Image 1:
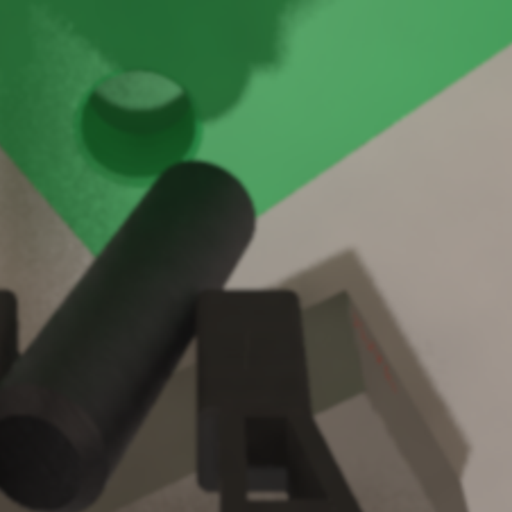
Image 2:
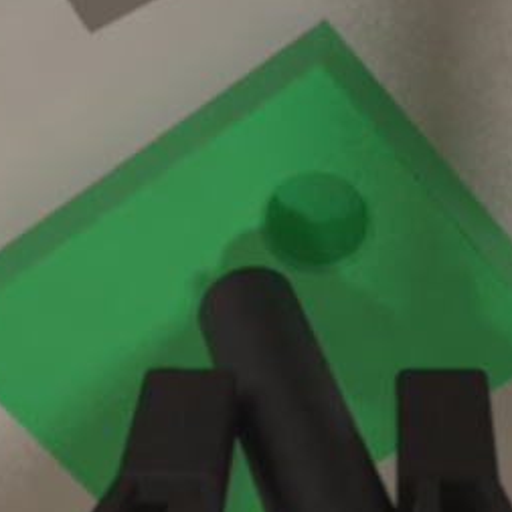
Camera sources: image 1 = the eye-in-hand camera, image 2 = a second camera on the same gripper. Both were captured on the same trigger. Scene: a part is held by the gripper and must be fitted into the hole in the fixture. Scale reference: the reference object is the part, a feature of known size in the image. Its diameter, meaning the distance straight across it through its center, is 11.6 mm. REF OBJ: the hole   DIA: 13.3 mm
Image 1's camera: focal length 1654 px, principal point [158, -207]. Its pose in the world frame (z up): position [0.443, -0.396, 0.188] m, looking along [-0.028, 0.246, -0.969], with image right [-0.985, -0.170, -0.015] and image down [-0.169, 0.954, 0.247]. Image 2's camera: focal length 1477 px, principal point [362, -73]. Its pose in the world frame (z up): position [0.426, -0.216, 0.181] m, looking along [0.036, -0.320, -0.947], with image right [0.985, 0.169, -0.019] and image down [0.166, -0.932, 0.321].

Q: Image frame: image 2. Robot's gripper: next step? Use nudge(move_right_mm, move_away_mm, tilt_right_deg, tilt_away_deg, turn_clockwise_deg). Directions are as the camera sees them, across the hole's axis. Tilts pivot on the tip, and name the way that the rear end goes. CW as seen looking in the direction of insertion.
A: nudge(7.5, -1.0, -18, 1, 0)
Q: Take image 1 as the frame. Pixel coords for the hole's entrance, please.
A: [138, 128]
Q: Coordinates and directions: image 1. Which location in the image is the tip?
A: [206, 205]
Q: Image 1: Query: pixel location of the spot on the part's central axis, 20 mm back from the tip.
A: [141, 301]
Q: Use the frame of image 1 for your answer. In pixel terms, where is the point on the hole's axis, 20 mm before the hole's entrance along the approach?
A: [132, 215]
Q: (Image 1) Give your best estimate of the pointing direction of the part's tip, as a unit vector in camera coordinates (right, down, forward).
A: [0.33, -0.21, 0.92]
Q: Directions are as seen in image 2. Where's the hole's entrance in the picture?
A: [316, 223]
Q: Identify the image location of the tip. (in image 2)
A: [244, 301]
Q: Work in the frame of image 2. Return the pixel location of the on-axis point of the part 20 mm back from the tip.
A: [287, 408]
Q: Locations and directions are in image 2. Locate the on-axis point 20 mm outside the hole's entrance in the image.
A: [308, 312]
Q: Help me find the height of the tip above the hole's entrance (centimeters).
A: 1.79 cm
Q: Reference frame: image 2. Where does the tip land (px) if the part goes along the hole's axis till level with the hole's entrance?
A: [257, 223]
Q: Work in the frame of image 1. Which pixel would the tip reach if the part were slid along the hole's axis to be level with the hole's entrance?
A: [204, 128]
